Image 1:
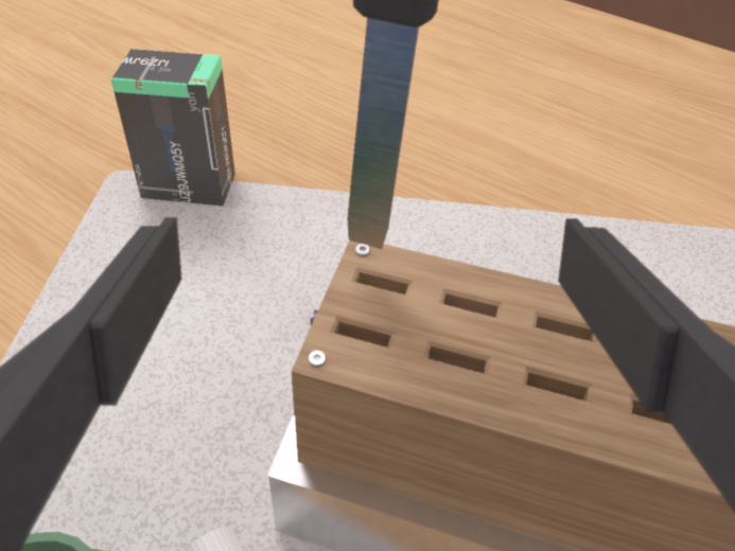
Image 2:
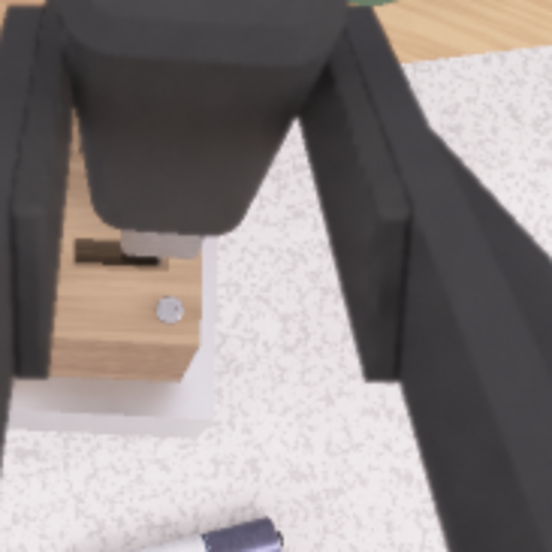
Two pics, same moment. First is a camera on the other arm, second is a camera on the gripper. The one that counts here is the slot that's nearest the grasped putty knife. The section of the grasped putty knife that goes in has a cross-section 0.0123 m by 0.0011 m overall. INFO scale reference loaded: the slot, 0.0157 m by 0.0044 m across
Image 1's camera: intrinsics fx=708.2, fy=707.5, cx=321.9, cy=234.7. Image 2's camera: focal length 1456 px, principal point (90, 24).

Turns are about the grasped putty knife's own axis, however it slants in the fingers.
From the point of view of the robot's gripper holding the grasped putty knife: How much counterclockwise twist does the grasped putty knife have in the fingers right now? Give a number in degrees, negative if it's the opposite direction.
-4

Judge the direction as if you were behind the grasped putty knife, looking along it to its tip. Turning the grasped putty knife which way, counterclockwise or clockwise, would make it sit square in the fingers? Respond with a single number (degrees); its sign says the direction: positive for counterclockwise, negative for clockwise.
4

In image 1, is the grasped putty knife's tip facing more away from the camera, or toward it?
Away
